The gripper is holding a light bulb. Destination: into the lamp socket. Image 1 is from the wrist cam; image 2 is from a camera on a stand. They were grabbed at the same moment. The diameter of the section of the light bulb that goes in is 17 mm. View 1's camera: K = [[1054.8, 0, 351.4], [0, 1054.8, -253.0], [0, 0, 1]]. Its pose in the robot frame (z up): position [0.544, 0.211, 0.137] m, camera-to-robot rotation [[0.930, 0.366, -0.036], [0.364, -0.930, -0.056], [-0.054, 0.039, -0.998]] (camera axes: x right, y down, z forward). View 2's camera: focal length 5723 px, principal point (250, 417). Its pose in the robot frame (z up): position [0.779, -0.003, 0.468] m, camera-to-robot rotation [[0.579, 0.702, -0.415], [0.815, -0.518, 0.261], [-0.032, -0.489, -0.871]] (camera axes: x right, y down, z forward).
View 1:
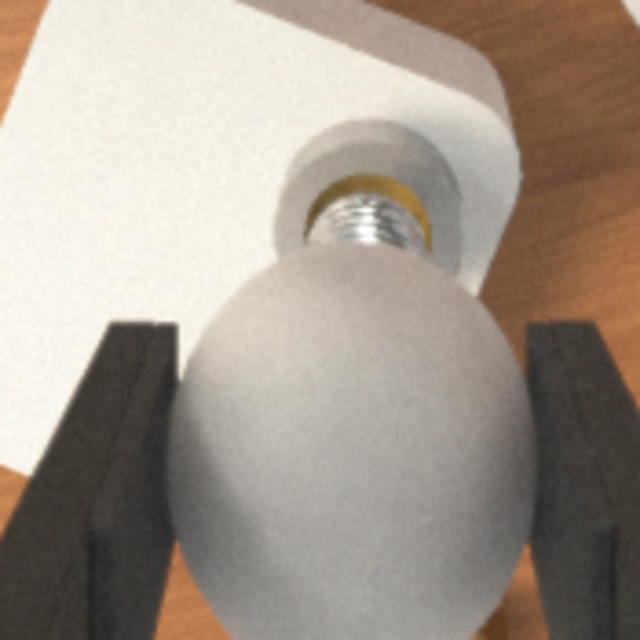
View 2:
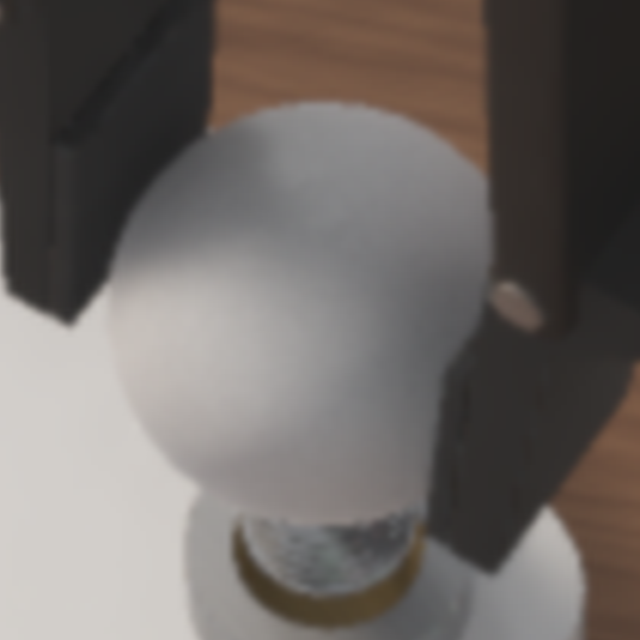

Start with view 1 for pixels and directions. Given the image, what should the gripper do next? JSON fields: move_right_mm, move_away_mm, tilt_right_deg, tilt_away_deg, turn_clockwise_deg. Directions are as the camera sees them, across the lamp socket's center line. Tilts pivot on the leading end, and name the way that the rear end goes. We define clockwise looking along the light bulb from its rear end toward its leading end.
{"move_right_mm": 0.0, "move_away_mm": 0.3, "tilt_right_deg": 0, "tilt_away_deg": 0, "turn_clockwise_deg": 0}
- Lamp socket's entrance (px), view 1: (368, 236)
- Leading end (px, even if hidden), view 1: (366, 249)
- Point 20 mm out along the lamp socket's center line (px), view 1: (361, 316)
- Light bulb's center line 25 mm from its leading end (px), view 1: (358, 359)
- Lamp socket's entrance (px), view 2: (328, 544)
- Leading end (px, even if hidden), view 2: (329, 521)
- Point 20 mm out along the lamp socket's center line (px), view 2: (323, 442)
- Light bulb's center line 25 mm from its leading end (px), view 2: (323, 391)
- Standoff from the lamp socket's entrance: 4 mm
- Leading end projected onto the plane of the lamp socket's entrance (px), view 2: (330, 541)
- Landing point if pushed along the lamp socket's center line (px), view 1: (368, 234)
